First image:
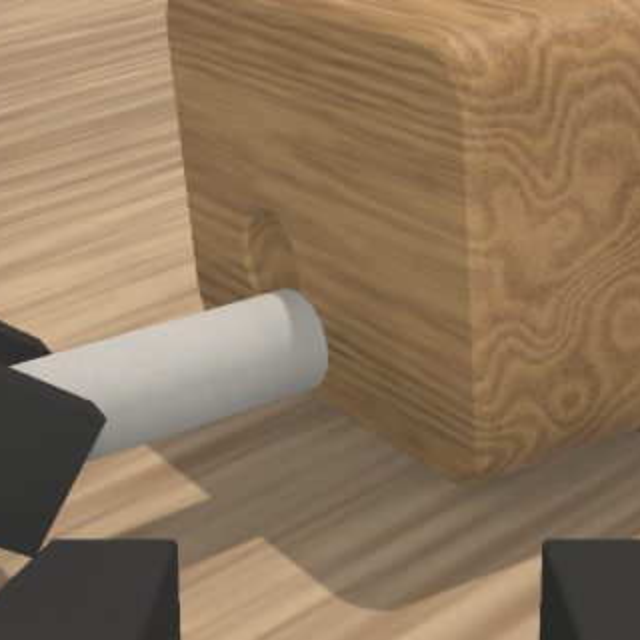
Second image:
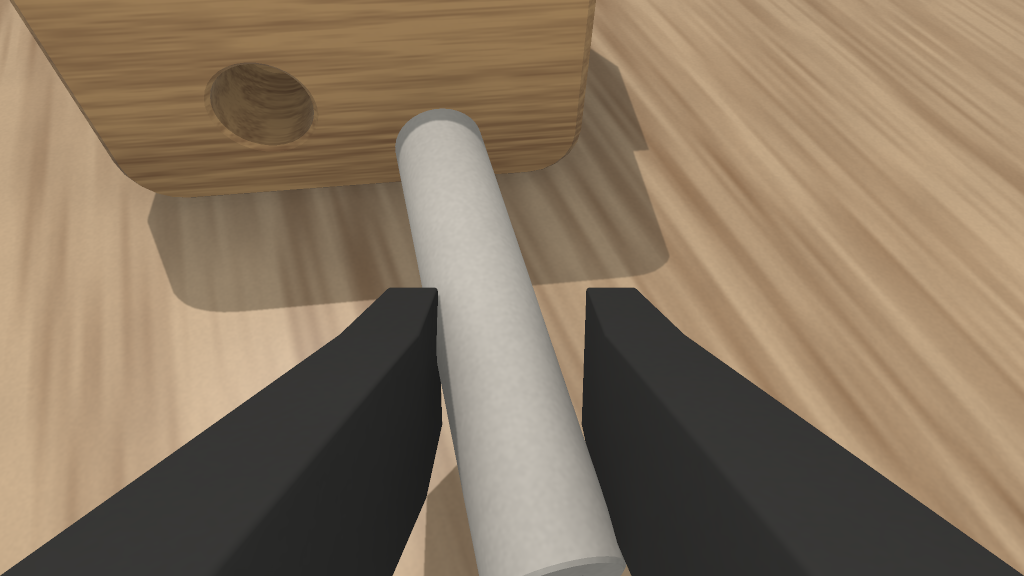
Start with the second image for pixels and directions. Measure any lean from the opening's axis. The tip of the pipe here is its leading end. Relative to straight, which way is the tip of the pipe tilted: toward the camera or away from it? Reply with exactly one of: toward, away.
away
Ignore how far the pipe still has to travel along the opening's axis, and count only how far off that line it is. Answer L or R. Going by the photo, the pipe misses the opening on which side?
R
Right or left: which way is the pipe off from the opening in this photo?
It's off to the right.
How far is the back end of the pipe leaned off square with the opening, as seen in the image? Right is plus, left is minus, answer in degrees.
6°
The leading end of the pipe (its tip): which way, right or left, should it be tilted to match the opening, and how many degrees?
Right, 6°
